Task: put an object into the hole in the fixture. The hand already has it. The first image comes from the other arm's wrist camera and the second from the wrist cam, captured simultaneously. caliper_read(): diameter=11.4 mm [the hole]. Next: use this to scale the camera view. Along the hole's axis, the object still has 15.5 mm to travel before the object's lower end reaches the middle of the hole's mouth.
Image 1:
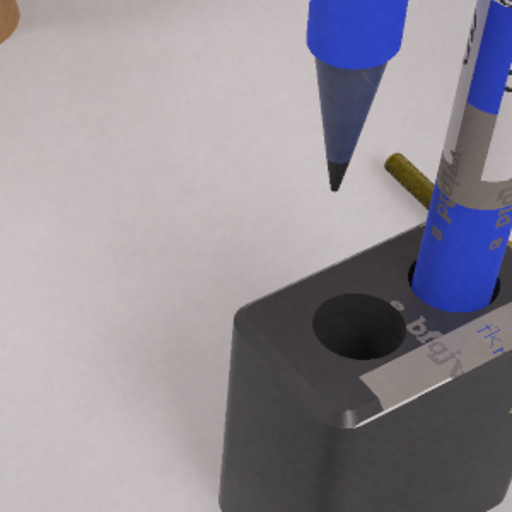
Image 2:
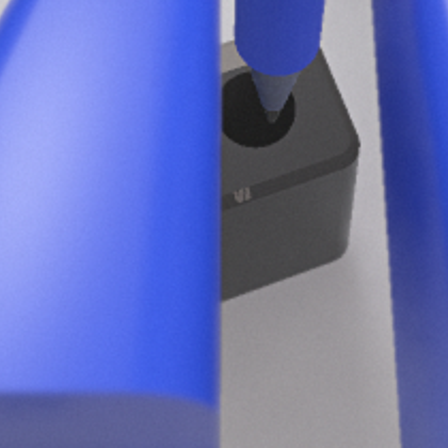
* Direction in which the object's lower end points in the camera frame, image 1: [0.09, 0.61, 0.79]

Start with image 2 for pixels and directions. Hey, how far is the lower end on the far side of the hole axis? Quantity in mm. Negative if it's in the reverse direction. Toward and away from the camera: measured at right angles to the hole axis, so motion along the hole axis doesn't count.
-8.3

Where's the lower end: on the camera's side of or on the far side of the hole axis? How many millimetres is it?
Camera's side, 8.3 mm
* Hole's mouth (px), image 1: (359, 325)
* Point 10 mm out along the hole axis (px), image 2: (254, 77)
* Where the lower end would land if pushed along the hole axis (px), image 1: (320, 282)
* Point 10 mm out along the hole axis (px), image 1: (370, 267)
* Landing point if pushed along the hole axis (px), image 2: (272, 166)

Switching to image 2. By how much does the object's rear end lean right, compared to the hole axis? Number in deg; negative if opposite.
2

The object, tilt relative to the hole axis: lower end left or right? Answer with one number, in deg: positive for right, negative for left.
-2

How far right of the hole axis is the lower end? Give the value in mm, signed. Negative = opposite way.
2.1

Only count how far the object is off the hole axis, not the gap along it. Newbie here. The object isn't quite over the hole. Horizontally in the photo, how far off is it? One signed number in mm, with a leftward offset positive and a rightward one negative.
-2.1 mm
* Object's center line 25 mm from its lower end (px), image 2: (278, 19)
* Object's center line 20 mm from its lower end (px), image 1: (352, 49)
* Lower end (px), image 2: (271, 119)

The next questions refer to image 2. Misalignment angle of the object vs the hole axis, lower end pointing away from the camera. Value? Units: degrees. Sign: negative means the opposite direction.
-2
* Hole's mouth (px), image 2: (255, 108)
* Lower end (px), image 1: (334, 188)

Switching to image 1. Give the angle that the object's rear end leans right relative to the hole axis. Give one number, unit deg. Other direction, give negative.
-1
